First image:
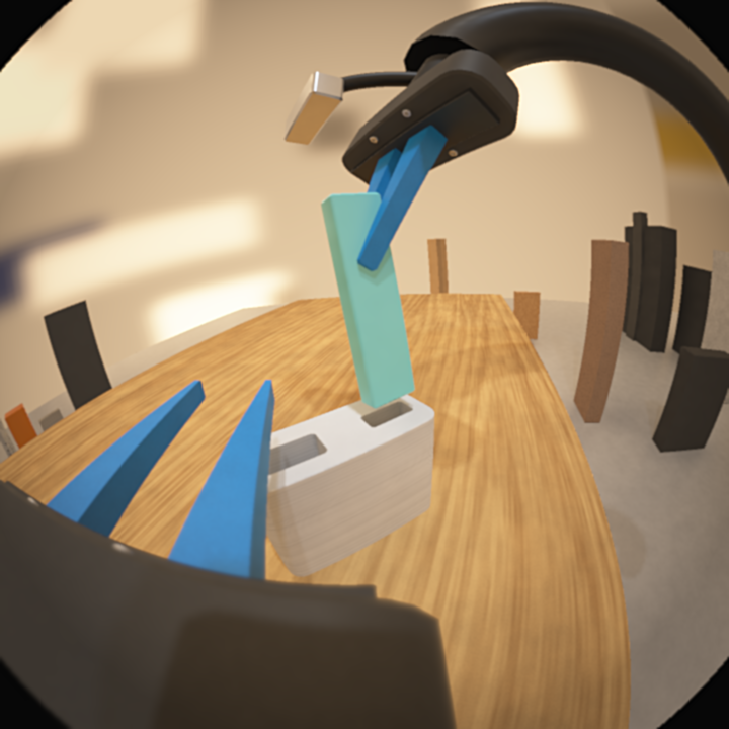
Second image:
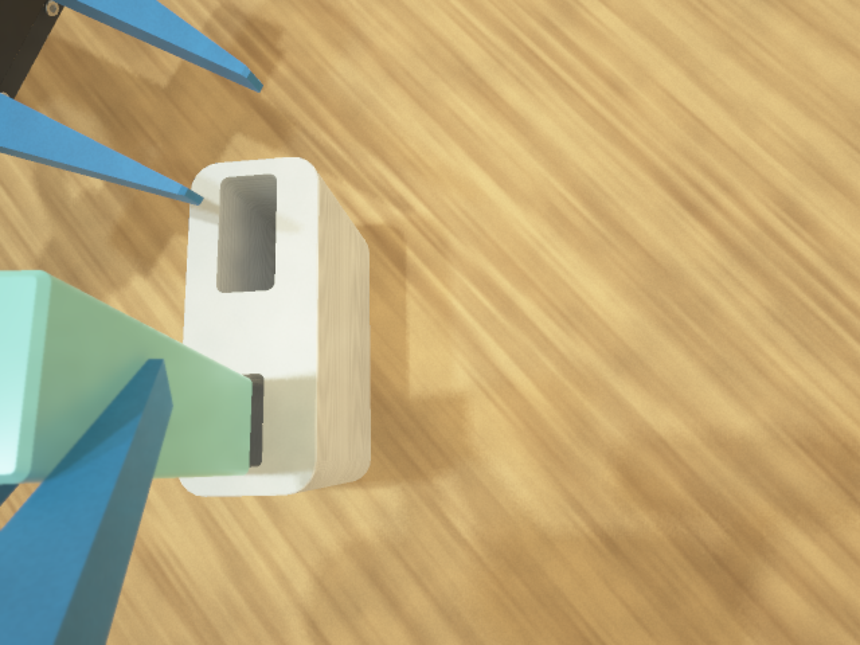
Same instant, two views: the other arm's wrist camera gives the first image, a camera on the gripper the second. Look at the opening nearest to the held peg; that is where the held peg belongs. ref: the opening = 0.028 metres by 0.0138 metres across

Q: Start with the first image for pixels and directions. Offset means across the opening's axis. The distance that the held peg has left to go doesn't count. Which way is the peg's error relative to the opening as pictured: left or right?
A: Right
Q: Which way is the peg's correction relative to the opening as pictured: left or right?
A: Left
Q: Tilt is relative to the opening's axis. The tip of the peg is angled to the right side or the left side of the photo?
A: It is angled to the right side.
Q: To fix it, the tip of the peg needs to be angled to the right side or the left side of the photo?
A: It needs to be angled to the left side.
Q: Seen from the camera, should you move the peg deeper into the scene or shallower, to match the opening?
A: Shallower
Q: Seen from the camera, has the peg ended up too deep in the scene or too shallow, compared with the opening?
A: Too deep
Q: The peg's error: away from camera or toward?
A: Away from the camera.
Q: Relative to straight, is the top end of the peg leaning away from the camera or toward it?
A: It leans 6 degrees away from the camera.
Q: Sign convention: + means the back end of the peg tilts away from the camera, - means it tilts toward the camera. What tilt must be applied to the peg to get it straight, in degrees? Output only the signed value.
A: -6
